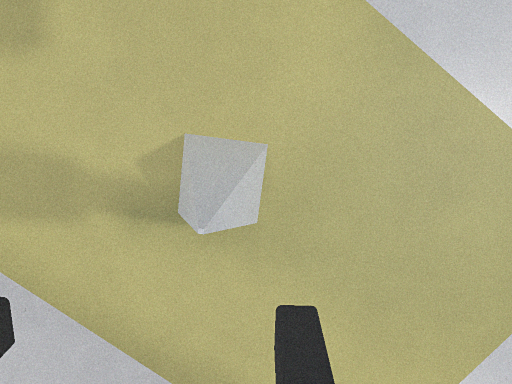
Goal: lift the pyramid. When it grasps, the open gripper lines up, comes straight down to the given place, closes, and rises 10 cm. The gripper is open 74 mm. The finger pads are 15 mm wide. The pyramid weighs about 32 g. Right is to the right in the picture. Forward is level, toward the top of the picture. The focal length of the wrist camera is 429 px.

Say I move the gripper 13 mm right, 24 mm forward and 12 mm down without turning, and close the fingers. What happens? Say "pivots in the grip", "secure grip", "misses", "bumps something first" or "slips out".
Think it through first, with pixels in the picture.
Open fingertips: [68, 225] and [316, 232]
Their height above the table: 74 mm
Way in: clear.
Between the pads: nothing. They close 3 mm short of it.
Answer: misses

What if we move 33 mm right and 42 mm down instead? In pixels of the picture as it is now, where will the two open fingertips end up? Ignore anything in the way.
[162, 260] and [358, 265]

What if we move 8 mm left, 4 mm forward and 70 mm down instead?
[84, 224] and [252, 229]

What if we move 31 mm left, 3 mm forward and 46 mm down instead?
[0, 247] and [190, 252]

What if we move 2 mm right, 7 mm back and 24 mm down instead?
[62, 300] and [278, 306]

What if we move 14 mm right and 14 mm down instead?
[85, 295] and [319, 302]

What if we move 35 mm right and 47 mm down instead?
[171, 254] and [362, 260]
